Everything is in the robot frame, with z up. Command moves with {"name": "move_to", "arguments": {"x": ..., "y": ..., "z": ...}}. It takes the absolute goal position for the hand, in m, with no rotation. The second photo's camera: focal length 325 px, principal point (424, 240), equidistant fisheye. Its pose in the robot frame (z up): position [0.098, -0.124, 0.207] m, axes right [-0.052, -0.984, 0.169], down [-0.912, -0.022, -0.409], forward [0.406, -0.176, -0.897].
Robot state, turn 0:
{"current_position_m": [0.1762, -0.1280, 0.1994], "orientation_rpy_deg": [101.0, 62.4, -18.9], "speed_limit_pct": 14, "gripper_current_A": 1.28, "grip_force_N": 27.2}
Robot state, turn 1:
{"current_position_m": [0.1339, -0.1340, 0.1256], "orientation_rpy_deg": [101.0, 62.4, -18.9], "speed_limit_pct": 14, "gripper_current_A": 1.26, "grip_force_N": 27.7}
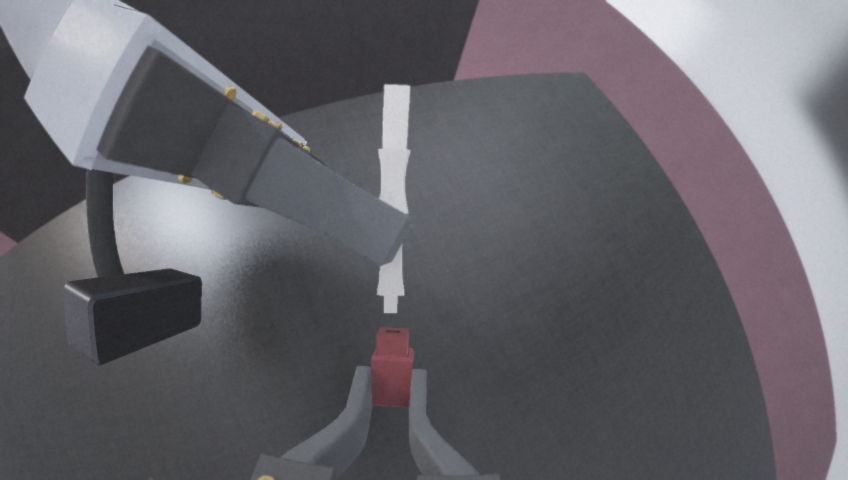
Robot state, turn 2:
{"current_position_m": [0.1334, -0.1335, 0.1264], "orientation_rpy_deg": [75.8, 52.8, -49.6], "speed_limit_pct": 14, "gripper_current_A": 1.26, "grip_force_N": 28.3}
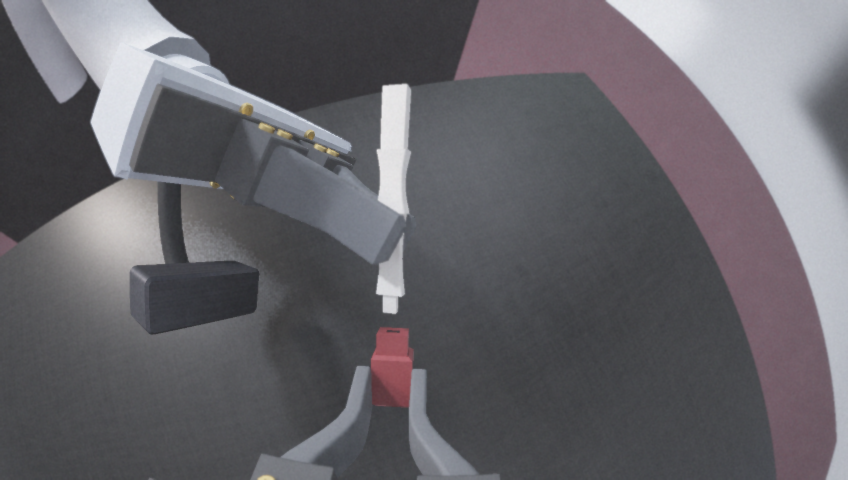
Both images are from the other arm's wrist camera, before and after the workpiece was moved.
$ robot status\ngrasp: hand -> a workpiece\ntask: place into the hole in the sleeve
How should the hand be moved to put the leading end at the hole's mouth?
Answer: {"name": "move_to", "arguments": {"x": 0.1285, "y": -0.1346, "z": 0.1211}}
